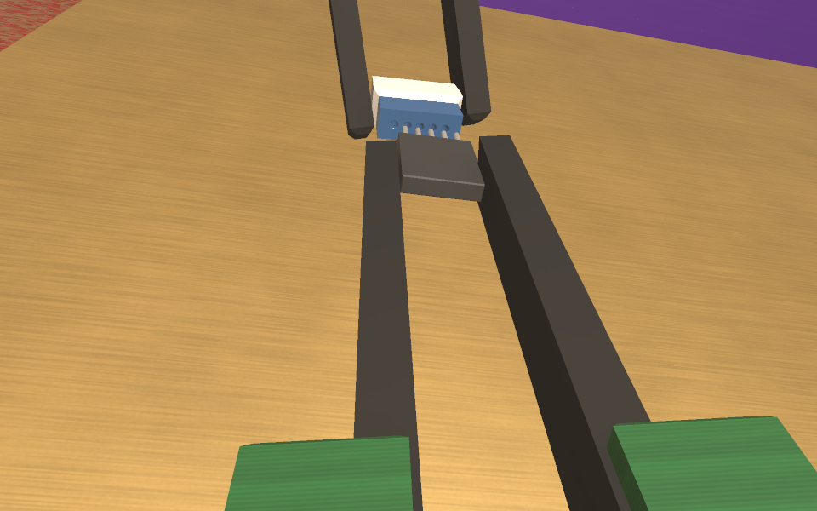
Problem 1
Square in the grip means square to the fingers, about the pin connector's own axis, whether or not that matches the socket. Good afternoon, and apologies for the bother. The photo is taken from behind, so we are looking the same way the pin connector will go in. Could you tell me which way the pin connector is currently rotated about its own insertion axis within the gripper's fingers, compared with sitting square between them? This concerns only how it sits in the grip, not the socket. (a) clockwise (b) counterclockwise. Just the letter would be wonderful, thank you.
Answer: a
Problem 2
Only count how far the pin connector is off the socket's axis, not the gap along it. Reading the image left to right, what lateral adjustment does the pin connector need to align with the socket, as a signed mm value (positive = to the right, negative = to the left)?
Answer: -2.5 mm
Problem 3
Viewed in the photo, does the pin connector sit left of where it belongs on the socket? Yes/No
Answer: No
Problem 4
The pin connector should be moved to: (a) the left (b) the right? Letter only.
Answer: a
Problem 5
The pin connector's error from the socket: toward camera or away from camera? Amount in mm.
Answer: Away from camera, 0.9 mm.
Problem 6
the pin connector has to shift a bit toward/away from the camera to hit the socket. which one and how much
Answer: toward, 0.9 mm
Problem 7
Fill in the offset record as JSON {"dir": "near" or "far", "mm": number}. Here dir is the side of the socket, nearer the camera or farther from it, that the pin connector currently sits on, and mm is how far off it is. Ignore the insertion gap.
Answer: {"dir": "far", "mm": 0.9}
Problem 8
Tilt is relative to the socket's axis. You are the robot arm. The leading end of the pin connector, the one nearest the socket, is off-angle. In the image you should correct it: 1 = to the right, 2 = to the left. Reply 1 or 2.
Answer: 2
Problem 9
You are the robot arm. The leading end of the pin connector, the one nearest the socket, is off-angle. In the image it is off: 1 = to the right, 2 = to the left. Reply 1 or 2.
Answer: 1
